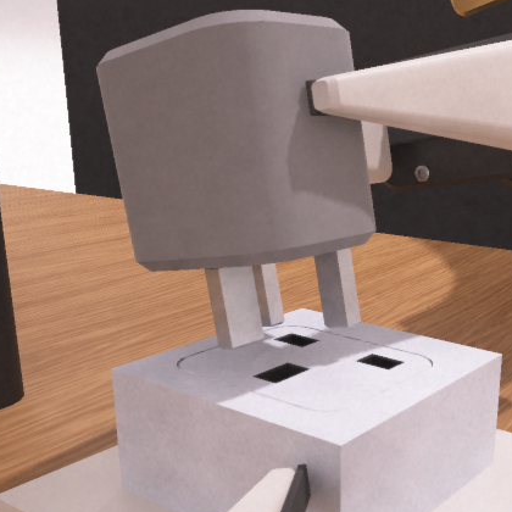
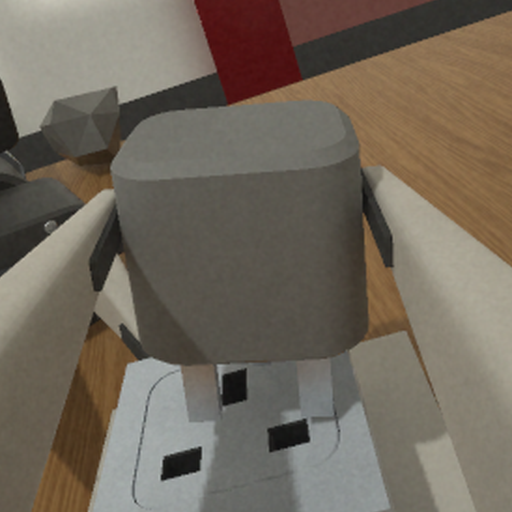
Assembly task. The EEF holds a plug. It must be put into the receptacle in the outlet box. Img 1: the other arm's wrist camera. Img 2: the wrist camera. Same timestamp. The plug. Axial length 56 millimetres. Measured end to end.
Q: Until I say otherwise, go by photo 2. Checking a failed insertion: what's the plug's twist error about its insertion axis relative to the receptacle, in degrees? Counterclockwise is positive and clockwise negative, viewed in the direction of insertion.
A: -4°

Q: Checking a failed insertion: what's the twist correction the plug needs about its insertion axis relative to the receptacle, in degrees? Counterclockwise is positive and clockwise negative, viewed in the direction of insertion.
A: 4°

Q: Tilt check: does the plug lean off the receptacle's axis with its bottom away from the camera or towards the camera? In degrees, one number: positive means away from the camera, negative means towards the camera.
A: 3

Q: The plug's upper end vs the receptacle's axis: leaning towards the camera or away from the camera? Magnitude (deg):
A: 3° towards

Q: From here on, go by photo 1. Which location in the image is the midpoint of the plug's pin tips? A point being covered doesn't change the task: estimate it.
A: [271, 336]

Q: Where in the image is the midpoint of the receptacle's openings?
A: [307, 362]

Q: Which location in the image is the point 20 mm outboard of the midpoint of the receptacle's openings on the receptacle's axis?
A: [306, 263]

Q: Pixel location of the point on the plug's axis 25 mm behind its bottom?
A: [249, 210]

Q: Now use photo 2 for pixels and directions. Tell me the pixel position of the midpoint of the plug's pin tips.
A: [262, 379]

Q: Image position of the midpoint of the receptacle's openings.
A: [234, 412]

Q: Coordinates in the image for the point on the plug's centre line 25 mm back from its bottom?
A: [250, 275]

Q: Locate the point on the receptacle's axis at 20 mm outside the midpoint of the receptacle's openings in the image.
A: [204, 334]

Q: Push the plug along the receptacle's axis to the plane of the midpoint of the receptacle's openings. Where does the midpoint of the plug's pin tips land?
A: [268, 395]

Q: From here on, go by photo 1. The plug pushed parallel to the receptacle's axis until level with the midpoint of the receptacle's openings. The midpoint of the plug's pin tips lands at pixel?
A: [271, 357]

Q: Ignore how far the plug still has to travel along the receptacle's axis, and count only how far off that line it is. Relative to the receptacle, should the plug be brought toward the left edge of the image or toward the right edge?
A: It should be brought toward the right edge.
